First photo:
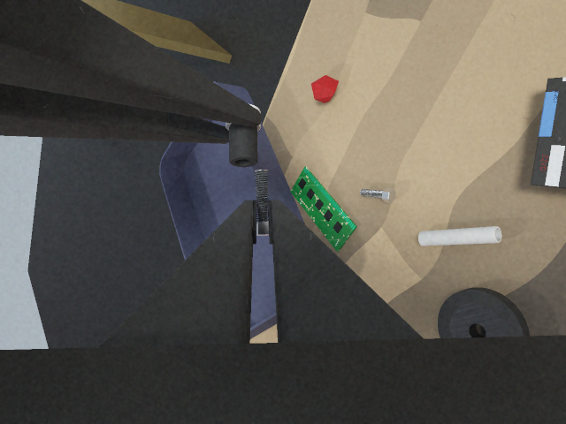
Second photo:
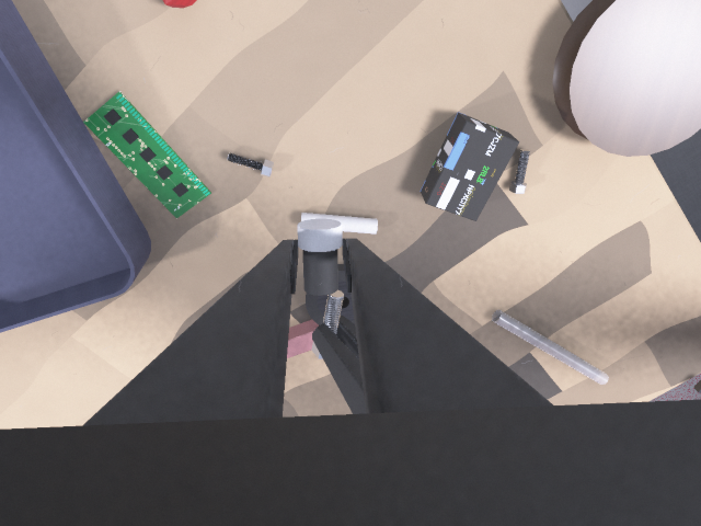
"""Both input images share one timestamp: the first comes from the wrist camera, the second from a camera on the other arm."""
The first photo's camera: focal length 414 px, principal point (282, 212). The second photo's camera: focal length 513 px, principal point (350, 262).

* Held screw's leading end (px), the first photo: (261, 170)
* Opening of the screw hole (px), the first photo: (243, 162)
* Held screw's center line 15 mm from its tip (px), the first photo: (262, 205)
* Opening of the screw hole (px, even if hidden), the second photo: (321, 289)
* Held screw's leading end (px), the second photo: (336, 293)
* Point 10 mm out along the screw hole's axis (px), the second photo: (321, 315)
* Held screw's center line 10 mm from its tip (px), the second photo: (332, 315)
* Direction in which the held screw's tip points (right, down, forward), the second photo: [0.17, -0.87, -0.45]
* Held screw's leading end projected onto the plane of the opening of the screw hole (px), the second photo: (336, 283)
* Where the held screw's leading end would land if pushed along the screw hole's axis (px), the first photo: (261, 161)

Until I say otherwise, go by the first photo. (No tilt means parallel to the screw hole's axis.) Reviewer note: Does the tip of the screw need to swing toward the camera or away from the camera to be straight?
The tip needs to swing 13° away from the camera.

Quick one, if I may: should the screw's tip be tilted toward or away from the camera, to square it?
Away

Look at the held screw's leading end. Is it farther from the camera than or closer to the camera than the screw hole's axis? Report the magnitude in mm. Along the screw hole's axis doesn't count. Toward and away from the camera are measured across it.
1.2 mm closer

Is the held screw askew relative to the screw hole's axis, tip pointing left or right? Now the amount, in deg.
1° left
